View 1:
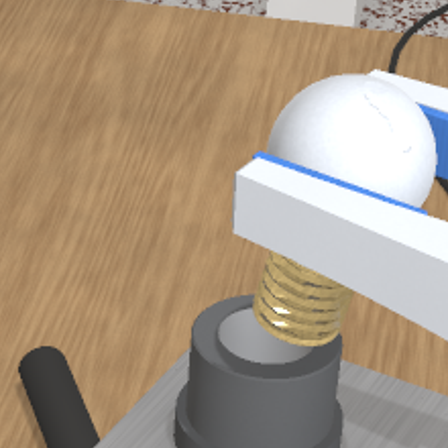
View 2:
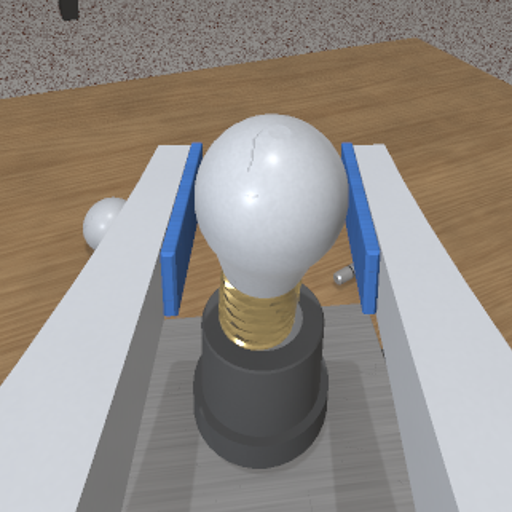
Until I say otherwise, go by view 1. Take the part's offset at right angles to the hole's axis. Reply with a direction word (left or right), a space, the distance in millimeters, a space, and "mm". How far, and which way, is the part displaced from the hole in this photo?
right 5 mm
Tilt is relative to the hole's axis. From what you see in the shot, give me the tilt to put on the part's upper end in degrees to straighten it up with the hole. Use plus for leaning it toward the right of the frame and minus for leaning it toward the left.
-10.4°
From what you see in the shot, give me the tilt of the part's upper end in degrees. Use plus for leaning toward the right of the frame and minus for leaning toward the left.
10.4°
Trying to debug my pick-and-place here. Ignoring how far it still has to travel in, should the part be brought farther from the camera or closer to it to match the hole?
Farther
